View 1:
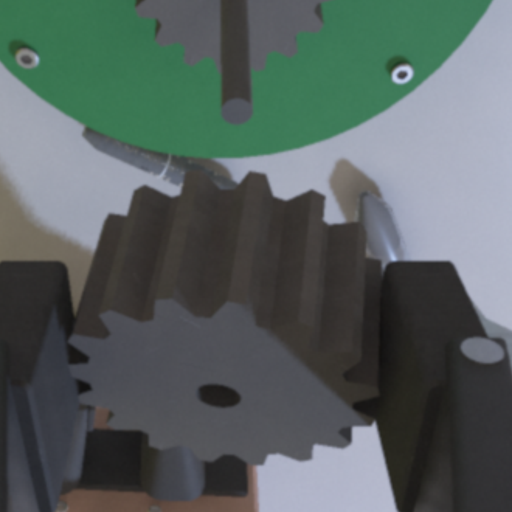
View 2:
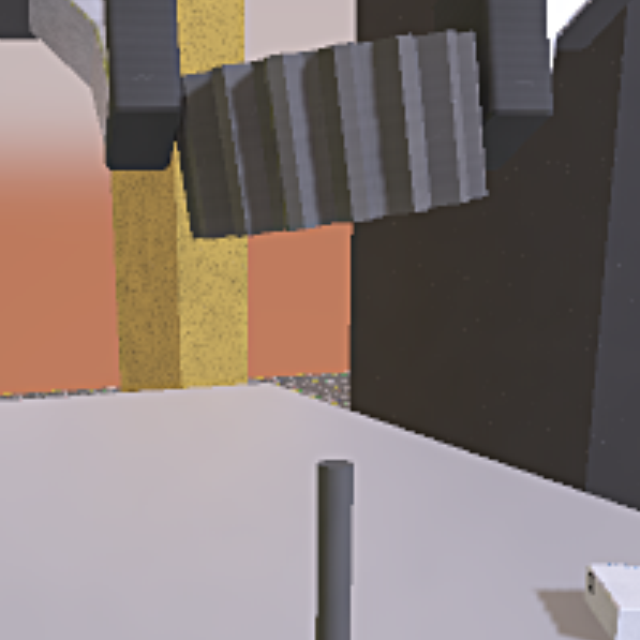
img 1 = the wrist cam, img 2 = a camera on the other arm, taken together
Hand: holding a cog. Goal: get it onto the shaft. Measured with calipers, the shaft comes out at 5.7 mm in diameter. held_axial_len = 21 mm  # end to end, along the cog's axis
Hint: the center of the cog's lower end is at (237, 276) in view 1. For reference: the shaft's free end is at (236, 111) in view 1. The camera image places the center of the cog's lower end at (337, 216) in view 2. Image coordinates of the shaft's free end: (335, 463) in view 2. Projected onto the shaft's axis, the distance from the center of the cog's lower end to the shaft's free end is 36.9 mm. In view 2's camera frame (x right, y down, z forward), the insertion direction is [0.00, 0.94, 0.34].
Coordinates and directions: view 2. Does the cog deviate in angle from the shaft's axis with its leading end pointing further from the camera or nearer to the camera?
further
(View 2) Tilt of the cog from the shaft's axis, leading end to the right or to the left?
right
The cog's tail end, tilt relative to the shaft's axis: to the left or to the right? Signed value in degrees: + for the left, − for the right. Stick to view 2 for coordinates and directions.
8.0
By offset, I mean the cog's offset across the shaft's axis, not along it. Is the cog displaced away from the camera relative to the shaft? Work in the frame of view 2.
No
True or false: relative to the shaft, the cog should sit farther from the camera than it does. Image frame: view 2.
True
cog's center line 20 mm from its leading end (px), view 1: (219, 389)
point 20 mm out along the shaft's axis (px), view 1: (238, 193)
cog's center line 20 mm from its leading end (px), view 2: (320, 67)
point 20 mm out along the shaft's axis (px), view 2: (337, 333)
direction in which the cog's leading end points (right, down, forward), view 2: [0.14, 0.92, 0.36]
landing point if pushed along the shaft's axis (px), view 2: (334, 464)
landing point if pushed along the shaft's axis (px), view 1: (234, 114)
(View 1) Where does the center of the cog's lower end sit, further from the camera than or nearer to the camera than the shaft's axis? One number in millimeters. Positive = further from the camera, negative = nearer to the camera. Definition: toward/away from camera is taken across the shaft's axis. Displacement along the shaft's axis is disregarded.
0.6
